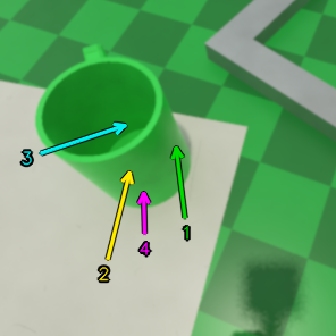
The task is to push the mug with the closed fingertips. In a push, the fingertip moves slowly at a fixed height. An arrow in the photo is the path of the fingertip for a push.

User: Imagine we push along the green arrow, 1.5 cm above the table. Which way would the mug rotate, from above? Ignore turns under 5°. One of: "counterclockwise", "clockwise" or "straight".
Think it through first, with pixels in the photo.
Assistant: The push goes from (184, 217) to (176, 148).
In the photo, it goes mostly up.
The center of mass is at (128, 137). Projected to the push's height, it's at (138, 150).
The push's line passes right of the center of mass.
Pushing up, right of the center of mass, turns it counterclockwise.
Answer: counterclockwise
